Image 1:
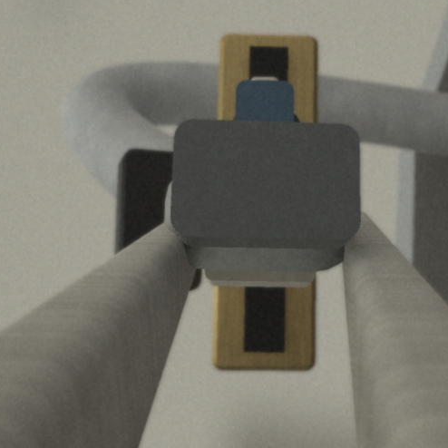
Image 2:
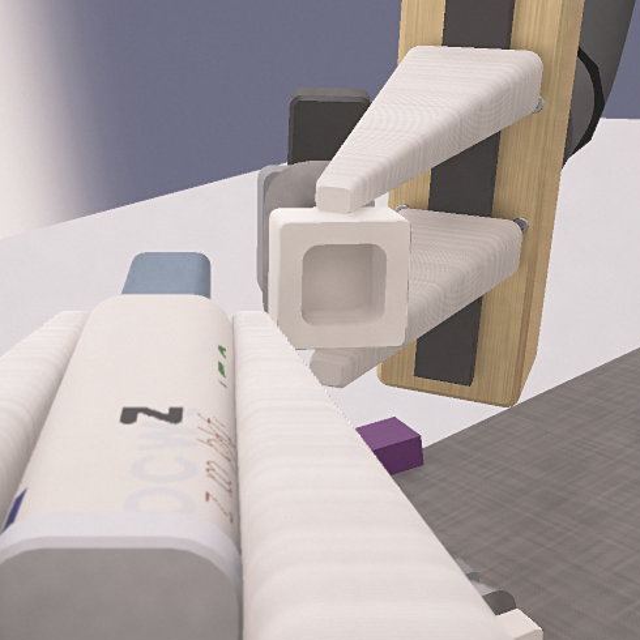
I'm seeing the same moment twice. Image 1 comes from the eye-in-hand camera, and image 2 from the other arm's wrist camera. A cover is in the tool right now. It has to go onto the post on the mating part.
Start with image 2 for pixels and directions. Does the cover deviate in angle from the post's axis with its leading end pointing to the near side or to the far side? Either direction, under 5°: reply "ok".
ok

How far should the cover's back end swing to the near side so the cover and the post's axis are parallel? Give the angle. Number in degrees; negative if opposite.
1

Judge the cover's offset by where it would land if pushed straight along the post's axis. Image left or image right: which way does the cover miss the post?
Image right

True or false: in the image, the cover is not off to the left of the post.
True
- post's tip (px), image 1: (264, 108)
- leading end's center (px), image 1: (260, 235)
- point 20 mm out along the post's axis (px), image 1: (263, 82)
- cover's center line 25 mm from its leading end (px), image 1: (262, 214)
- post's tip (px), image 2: (171, 290)
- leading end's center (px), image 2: (343, 285)
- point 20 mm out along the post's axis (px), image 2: (176, 261)
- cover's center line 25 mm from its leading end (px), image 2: (318, 254)
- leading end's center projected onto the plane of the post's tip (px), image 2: (344, 288)
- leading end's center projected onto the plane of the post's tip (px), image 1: (260, 236)
